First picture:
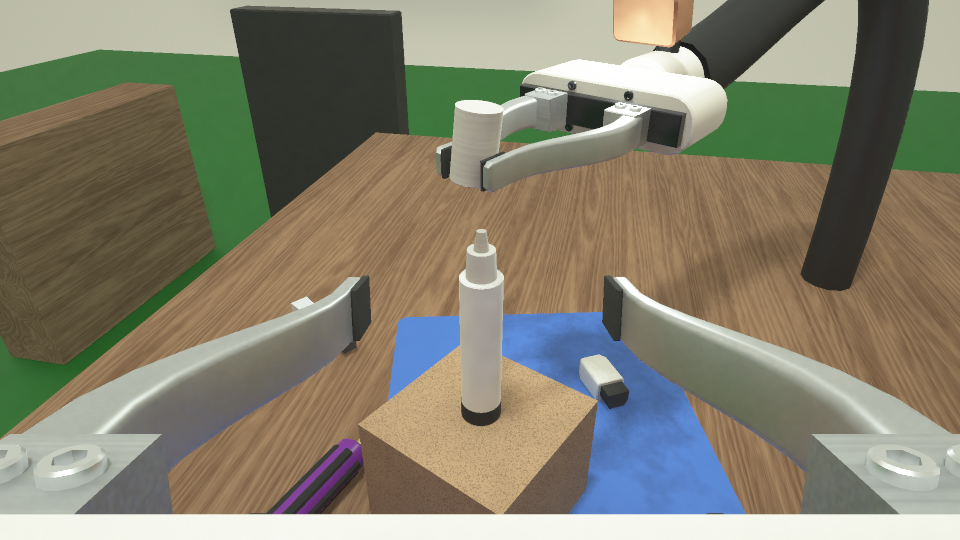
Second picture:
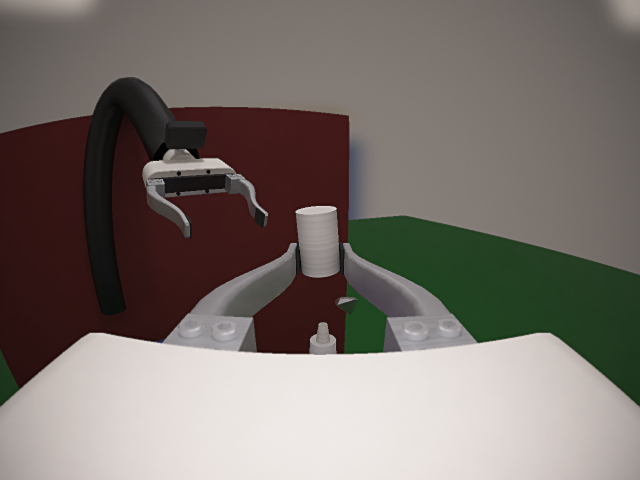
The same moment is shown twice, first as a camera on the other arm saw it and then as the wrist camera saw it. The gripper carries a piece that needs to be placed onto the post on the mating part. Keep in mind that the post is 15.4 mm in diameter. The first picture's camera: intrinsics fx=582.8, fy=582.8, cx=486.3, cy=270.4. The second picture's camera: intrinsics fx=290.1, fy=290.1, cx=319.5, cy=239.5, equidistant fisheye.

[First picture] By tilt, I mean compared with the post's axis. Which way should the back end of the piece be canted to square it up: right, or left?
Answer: It should be canted left.
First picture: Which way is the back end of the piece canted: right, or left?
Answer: It's canted right.
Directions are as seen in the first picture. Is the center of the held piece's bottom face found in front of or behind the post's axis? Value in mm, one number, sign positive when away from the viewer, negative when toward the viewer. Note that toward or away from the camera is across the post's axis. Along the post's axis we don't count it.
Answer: -6.3
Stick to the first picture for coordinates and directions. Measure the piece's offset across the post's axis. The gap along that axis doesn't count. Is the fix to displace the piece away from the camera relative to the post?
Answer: Yes
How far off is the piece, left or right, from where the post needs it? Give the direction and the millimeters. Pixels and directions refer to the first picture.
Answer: 4.0 mm left
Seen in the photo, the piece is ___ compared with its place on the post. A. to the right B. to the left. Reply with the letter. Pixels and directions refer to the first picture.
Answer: B
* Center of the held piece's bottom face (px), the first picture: (472, 179)
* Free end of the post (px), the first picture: (481, 230)
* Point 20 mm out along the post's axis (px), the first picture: (481, 190)
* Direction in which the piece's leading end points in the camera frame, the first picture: [-0.11, 0.86, 0.51]
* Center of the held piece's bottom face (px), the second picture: (321, 269)
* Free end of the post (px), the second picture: (323, 324)
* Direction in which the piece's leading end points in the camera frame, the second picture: [0.08, 0.95, 0.29]
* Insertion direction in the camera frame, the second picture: [0.00, 0.97, 0.23]
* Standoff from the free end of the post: 27.8 mm
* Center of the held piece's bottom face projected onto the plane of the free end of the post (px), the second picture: (321, 317)
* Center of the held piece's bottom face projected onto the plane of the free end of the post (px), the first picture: (472, 237)
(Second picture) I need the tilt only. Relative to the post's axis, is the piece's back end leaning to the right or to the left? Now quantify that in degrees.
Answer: Left, 4°
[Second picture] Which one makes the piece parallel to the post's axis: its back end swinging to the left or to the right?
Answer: Right
